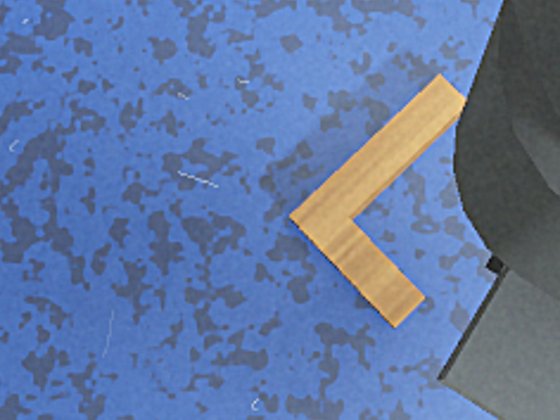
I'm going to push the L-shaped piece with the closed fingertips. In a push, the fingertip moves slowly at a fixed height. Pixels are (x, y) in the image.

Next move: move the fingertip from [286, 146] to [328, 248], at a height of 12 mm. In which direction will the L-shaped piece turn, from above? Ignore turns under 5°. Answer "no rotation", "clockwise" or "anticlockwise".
anticlockwise
